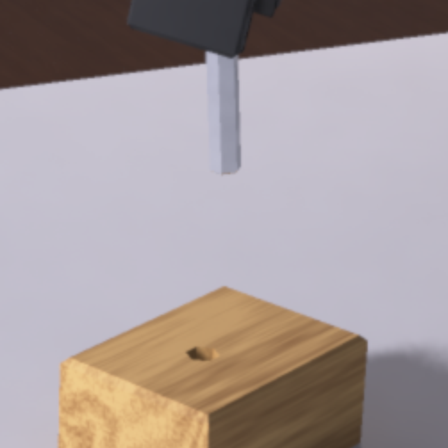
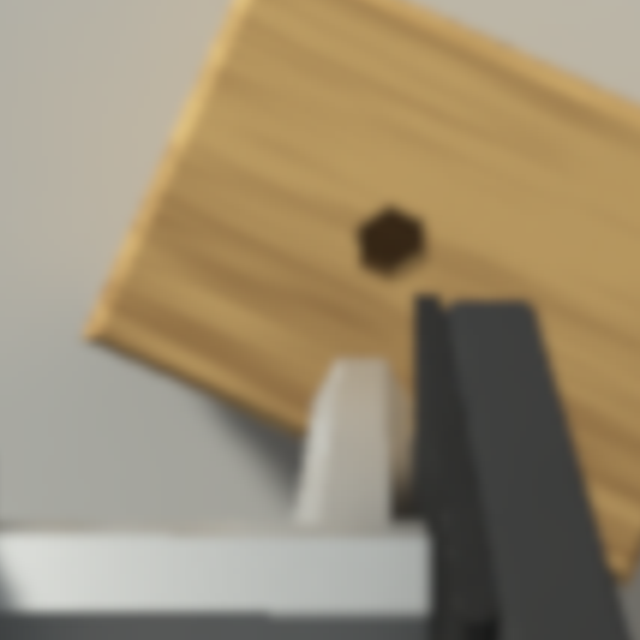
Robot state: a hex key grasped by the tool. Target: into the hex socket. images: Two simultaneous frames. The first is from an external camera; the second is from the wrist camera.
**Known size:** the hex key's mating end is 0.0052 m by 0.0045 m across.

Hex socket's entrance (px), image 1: (202, 353)
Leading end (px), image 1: (225, 169)
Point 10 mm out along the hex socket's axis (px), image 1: (205, 300)
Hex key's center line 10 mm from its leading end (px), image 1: (223, 111)
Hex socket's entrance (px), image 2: (392, 244)
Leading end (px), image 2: (362, 398)
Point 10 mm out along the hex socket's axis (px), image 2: (399, 267)
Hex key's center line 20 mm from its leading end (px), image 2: (359, 465)
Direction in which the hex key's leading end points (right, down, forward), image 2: [0.03, 0.10, 0.99]
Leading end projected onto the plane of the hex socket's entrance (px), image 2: (347, 289)
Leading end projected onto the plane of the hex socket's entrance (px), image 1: (216, 364)

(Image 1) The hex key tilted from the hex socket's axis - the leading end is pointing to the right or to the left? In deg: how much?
4° right

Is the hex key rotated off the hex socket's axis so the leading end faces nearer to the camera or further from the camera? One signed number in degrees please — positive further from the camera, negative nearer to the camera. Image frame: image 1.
+1

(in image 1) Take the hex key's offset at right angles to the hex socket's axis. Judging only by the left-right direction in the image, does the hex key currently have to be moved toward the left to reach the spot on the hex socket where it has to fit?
Yes

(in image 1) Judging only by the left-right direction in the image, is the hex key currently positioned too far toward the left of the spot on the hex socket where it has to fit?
No

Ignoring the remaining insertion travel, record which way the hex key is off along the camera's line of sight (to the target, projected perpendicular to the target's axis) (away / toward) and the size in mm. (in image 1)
Toward, 3.9 mm

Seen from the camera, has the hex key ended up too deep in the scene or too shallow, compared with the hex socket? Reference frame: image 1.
Too shallow

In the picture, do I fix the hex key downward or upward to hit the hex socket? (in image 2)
Fix it upward in the picture.

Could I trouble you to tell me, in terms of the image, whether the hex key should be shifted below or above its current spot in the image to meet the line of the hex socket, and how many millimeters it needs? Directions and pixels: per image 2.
Above, 3.3 mm
